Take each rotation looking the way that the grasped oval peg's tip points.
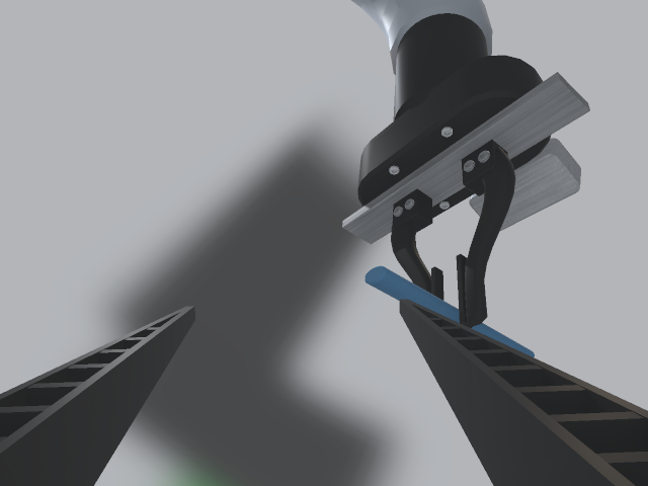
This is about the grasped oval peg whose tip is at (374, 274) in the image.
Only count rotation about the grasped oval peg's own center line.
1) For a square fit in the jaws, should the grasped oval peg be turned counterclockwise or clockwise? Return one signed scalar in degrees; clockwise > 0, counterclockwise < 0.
12.8
